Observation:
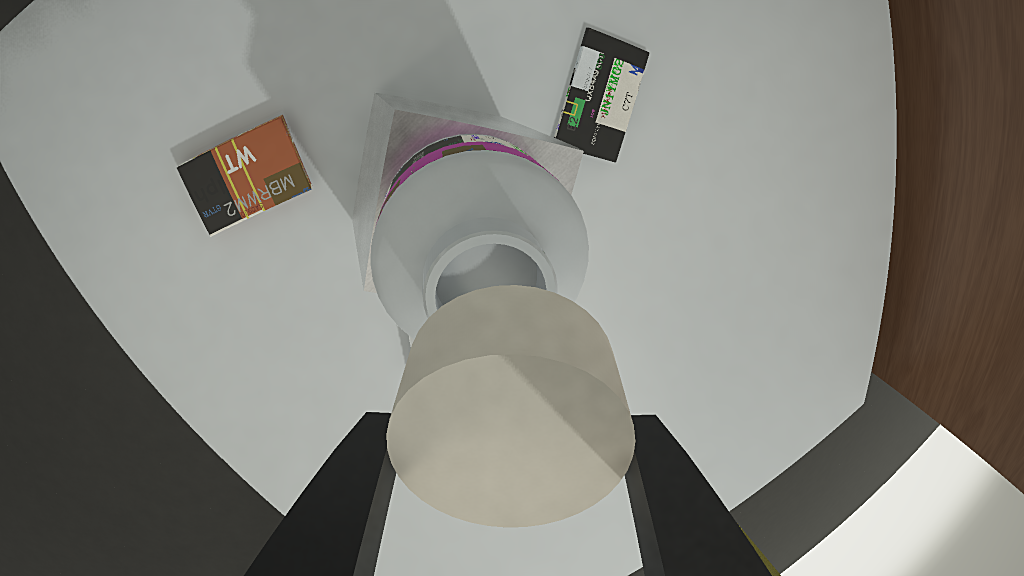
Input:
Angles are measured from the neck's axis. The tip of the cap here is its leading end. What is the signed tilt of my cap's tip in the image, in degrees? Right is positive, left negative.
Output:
10°

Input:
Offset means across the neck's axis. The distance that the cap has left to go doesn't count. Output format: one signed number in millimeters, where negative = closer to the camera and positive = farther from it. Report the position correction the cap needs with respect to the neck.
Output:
-2.0
